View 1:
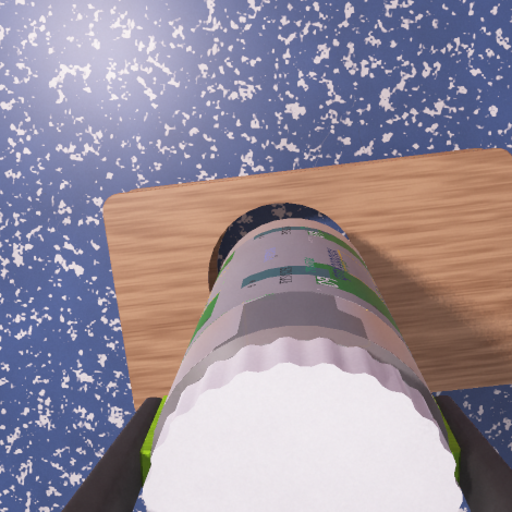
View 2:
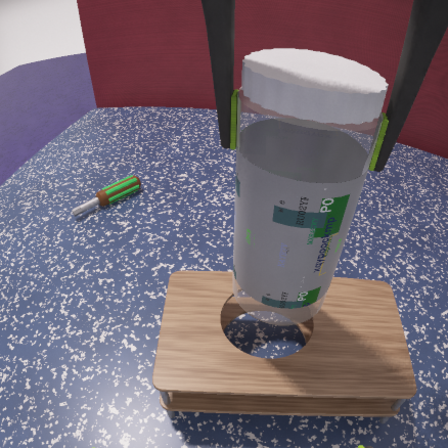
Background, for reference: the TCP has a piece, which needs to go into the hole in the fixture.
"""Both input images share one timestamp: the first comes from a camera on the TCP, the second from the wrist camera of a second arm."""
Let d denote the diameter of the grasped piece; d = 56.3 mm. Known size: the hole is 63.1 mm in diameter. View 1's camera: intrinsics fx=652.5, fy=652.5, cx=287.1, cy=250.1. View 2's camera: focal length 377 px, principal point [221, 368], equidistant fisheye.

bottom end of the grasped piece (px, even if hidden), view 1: [294, 292]
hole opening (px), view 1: [284, 279]
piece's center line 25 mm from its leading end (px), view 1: [294, 313]
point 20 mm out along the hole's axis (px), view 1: [282, 289]
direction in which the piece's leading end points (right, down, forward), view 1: [0.00, -0.21, 0.98]
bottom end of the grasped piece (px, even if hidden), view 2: [278, 288]
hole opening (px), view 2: [267, 318]
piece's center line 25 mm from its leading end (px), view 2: [284, 260]
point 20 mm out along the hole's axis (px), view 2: [270, 298]
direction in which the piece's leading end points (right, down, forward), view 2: [0.00, 0.45, 0.89]
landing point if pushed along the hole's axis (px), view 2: [274, 318]
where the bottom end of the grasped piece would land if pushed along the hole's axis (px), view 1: [294, 277]
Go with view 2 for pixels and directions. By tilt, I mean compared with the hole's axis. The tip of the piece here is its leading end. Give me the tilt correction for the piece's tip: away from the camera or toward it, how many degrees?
Toward the camera, 3°
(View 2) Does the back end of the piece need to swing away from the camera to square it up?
Yes
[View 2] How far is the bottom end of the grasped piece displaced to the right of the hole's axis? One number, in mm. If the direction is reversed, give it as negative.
+4
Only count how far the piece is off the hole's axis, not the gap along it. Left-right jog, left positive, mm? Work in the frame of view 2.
4 mm
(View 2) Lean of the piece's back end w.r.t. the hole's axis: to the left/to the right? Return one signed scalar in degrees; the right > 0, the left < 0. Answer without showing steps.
+1
